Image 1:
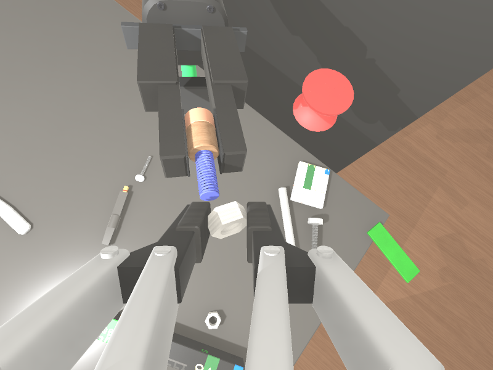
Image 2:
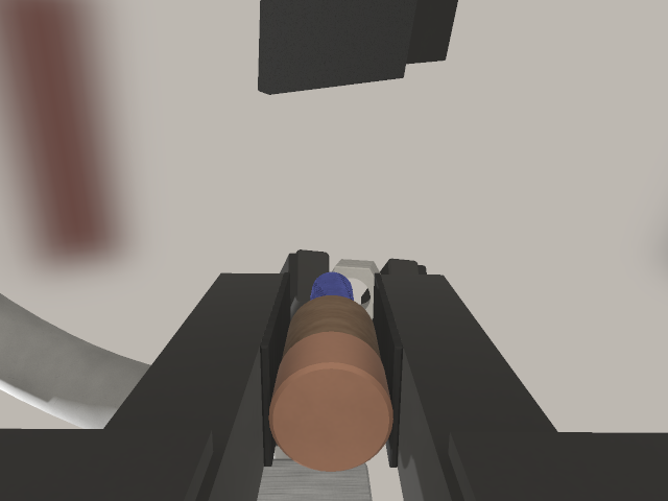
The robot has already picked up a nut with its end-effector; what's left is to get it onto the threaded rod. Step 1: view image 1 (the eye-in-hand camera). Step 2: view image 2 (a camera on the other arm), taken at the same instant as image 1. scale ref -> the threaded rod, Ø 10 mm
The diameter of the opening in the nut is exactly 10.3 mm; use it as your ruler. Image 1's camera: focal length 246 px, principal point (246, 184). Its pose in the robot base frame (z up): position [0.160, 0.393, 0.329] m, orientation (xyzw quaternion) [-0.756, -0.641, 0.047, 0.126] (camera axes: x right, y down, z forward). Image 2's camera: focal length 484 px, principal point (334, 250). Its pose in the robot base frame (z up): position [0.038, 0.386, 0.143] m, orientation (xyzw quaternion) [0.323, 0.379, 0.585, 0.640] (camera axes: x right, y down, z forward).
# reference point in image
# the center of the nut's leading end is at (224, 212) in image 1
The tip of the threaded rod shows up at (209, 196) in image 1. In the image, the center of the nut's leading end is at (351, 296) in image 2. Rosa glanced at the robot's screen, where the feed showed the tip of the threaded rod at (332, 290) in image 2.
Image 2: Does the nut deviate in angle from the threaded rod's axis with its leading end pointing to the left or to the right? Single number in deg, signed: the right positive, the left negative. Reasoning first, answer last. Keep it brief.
Leading end at (351, 296)
10 mm back along its center line: (357, 285)
If it were straight, that would be at (350, 284)
The difference has a component of 7.5 px to the right
At about 3.47 px/mm, that's 7.5 / 3.47 = 2.2 mm
Its rear end leans asin(2.2 / 10) = 13° that way, so its leading end points to the left
Final answer: -13
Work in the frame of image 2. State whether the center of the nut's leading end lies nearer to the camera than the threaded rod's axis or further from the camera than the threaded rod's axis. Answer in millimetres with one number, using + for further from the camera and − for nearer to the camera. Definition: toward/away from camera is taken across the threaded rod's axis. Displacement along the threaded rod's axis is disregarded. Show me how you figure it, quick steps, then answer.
Image 2: leading end at (351, 296), threaded rod at (332, 290)
Image 1: leading end at (224, 212), threaded rod at (209, 196)
Let g be the gap along the axis, d the offset away from image 2's camera, and s the offset to the right in image 2
s ≈ 4.8 mm
In image 2 it looks -1.5 mm out along the axis: 0.33 g - 0.94 d + 0.06 s = -1.5
In image 1 it looks 7.9 mm out along the axis: 0.88 g - 0.46 d + 0.06 s = 7.9
Solving: g = 11.8 mm, d = 6.0 mm
Final answer: +6.0
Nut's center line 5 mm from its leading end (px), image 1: (228, 221)
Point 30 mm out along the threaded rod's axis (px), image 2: (332, 257)
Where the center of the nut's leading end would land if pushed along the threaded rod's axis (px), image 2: (353, 312)
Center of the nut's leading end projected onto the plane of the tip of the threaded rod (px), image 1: (220, 189)
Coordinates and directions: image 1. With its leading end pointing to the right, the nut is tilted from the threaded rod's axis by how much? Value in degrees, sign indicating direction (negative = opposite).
-13
